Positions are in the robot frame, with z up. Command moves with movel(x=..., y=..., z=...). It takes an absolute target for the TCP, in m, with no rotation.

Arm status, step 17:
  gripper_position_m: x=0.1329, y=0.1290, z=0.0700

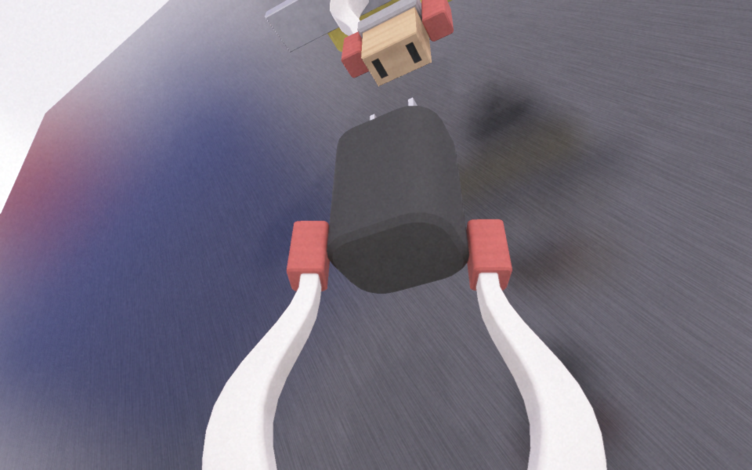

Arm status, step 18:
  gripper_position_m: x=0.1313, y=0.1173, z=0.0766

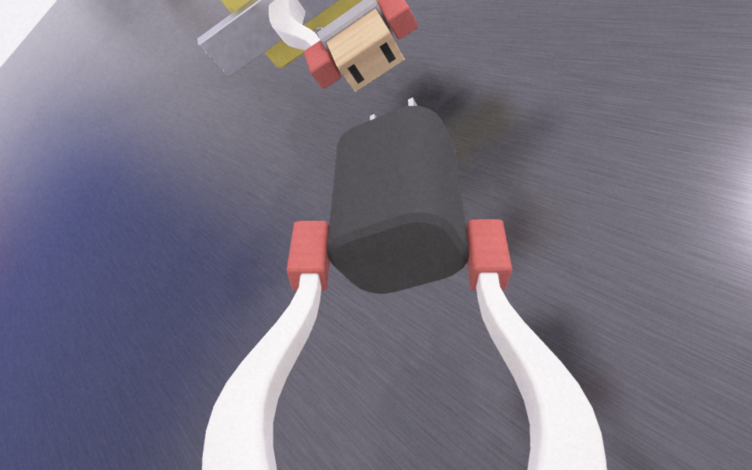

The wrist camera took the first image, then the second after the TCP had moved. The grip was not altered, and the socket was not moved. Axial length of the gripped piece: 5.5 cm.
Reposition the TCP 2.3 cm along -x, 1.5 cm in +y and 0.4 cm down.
movel(x=0.1083, y=0.1323, z=0.0726)
